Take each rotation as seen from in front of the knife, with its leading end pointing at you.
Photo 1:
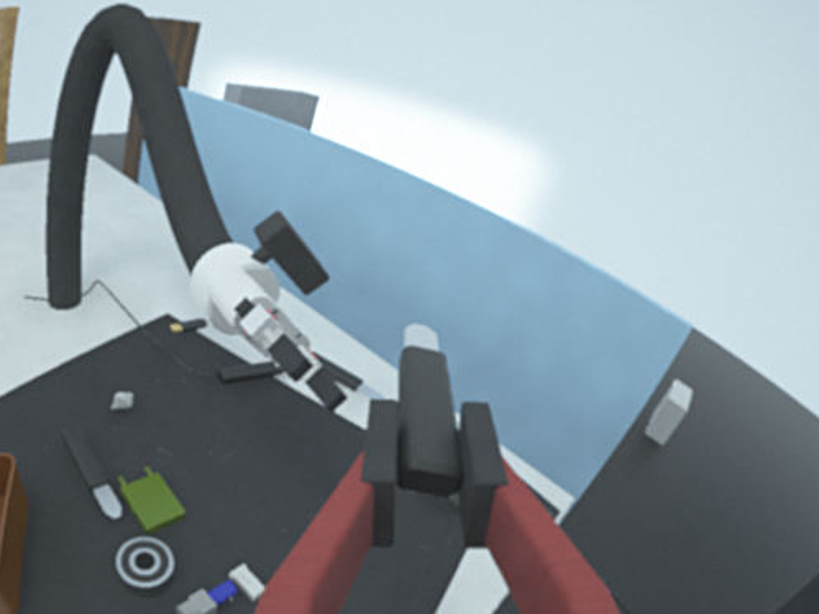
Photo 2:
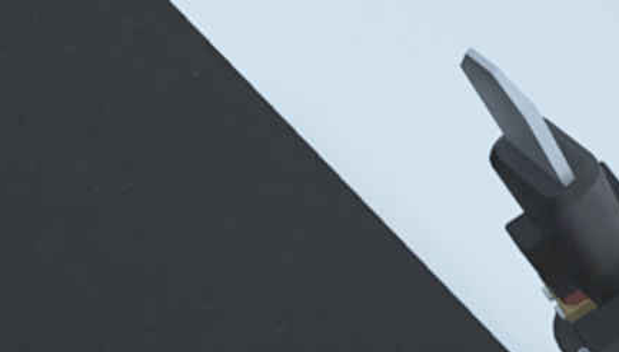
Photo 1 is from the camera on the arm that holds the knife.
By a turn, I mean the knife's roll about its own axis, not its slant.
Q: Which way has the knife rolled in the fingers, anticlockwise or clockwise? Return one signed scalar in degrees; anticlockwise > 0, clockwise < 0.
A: 12
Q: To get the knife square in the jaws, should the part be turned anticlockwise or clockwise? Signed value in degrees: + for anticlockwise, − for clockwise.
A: -12
